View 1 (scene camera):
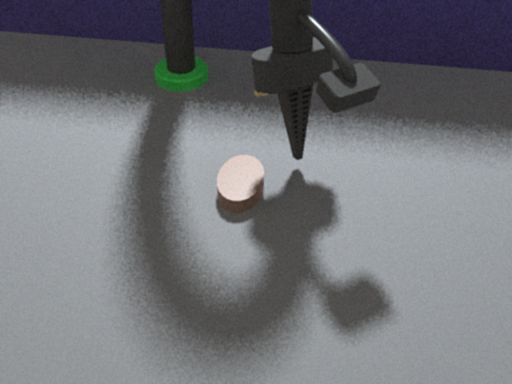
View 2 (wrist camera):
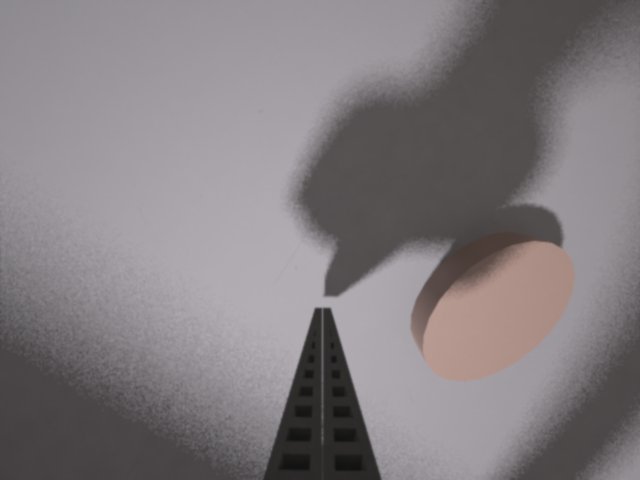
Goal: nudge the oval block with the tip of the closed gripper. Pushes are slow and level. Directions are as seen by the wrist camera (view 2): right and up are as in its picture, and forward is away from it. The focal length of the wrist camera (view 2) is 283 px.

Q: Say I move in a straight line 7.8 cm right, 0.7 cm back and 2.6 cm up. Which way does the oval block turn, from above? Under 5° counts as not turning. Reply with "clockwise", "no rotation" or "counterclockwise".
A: clockwise
